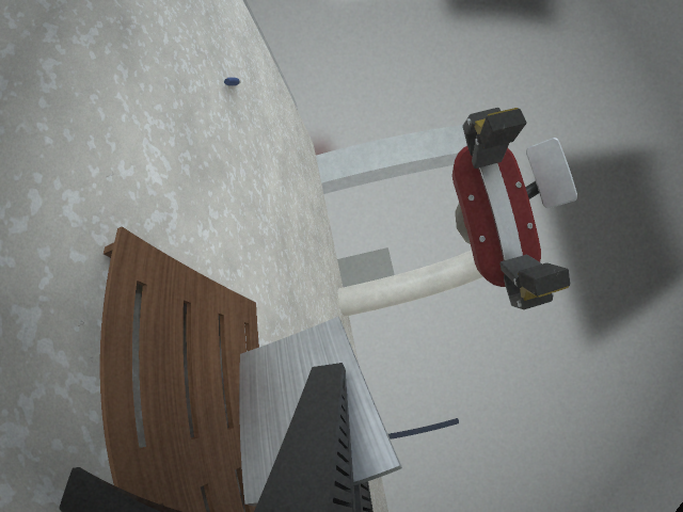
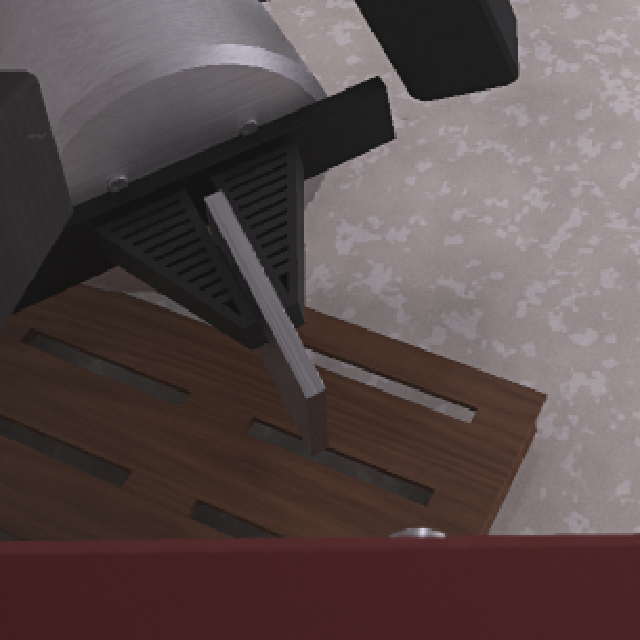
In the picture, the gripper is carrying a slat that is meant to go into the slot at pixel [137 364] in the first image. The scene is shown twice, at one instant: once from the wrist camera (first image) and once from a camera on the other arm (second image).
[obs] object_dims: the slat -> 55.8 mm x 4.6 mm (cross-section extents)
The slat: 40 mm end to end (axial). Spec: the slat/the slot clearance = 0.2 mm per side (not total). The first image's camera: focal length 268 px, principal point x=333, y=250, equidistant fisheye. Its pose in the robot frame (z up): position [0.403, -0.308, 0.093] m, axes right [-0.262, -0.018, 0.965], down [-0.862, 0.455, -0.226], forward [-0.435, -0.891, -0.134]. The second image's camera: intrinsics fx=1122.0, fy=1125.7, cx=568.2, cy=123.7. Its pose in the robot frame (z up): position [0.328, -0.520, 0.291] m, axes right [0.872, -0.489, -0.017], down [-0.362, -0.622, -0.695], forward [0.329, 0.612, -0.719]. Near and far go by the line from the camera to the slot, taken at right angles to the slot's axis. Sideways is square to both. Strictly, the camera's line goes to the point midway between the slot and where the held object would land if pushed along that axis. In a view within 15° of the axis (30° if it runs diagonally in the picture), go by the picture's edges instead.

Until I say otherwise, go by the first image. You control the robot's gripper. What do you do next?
Tilt the slat's back end 14° toward the bottom of the picture and 4° to the near side, pivoting on its leading end. Twist it 34° counterclockwise, as seen from its back end. Shift the slat 17 mm toward the top of the picture and 19 mm to the near side. Then guide it straight in.

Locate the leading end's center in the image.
x=243, y=421

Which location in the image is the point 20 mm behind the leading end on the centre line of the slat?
x=300, y=404

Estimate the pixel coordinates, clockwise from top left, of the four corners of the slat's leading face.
x=239, y=354, x=245, y=361, x=254, y=506, x=244, y=504

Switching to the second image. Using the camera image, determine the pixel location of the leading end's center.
x=271, y=357

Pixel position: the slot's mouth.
x=383, y=381

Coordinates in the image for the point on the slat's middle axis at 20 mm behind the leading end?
x=267, y=325

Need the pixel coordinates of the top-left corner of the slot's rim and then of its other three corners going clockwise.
x=302, y=342, x=478, y=408, x=470, y=423, x=293, y=356

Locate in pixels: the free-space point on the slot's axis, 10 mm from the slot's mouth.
x=378, y=362

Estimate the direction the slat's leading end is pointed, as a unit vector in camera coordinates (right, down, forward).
[-0.16, 0.55, 0.82]

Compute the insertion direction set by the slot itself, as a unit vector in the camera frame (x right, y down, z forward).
[0.02, 0.69, 0.72]

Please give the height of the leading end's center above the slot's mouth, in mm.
28

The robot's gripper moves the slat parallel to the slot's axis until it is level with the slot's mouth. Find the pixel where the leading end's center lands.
x=293, y=413

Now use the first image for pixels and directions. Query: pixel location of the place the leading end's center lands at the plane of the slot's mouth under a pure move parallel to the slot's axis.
x=179, y=416
